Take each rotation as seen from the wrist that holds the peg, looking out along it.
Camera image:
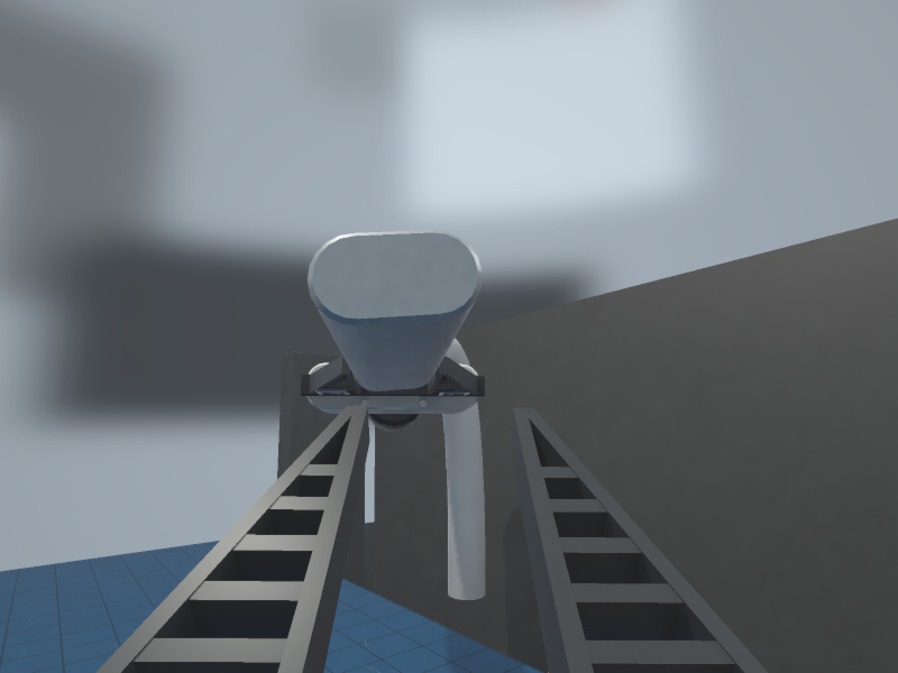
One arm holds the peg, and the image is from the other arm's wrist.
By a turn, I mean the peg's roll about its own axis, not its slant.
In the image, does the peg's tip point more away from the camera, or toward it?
toward
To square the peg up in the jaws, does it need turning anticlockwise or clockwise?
anticlockwise
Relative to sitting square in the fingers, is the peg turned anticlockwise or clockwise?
clockwise
